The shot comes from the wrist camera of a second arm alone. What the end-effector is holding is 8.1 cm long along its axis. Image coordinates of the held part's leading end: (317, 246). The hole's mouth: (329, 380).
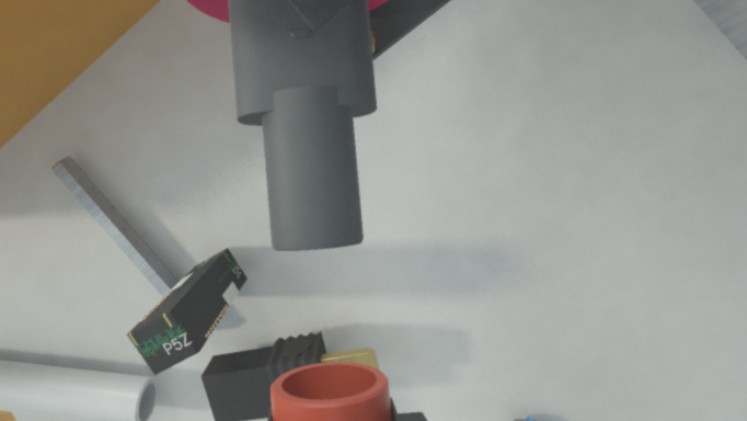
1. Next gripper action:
It's lined up and straight, so slide it straight in.
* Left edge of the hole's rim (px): (281, 384)
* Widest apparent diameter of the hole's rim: 95 px
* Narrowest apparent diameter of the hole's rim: 34 px
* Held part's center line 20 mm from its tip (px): (308, 131)
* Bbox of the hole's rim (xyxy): [281, 364, 376, 399]
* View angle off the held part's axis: 86°
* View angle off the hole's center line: 71°
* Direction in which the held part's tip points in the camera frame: [0.08, 1.00, -0.04]
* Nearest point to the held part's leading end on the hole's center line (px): (317, 246)
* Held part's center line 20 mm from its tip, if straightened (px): (308, 131)
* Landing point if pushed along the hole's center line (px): (329, 380)
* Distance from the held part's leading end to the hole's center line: 0 mm
